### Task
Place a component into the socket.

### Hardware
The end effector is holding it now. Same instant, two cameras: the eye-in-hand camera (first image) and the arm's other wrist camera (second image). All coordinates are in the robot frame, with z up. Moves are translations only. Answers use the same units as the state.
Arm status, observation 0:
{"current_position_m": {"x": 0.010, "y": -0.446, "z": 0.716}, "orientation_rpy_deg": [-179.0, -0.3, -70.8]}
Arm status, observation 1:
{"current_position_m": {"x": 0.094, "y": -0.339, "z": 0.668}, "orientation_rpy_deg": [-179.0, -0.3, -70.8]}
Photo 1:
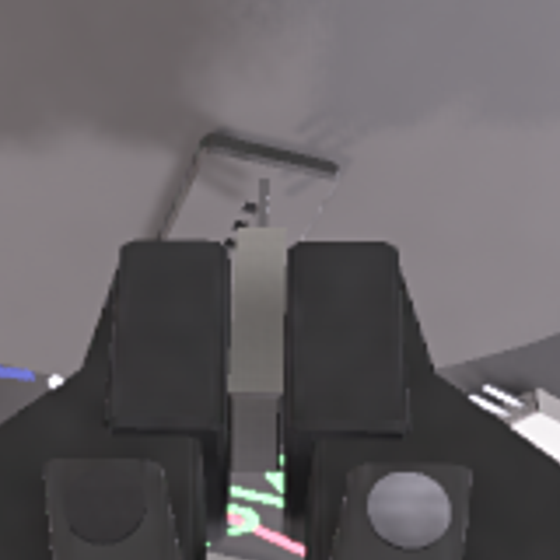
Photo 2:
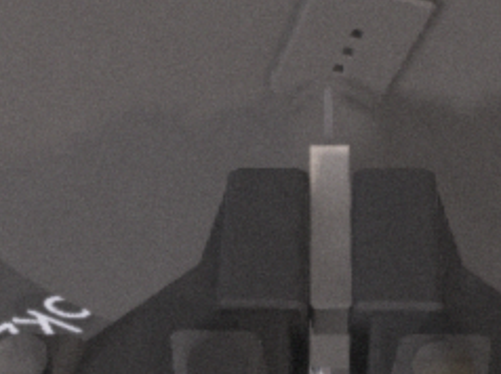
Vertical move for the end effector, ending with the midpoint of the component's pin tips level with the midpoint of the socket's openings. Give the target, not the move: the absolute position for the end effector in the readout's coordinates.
{"x": 0.094, "y": -0.339, "z": 0.666}
